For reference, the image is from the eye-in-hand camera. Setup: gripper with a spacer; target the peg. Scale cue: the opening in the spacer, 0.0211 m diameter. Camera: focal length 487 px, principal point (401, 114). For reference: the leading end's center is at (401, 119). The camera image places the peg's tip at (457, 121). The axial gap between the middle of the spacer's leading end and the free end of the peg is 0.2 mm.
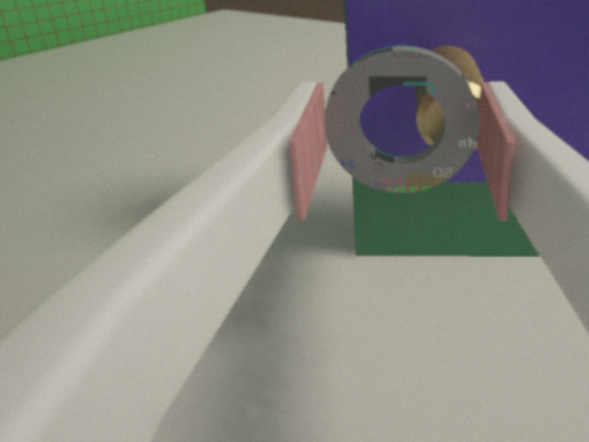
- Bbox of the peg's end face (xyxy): [425, 91, 489, 150]
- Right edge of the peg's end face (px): (489, 117)
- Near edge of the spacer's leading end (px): (391, 46)
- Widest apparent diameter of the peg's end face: 65 px
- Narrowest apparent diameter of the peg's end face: 58 px
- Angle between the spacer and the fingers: 0°
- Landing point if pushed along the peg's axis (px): (401, 118)
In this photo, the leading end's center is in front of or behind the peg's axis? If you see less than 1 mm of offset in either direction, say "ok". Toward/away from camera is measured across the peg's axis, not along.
In front
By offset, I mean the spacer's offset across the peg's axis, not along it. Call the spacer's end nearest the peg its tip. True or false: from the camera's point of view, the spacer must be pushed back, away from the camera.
True
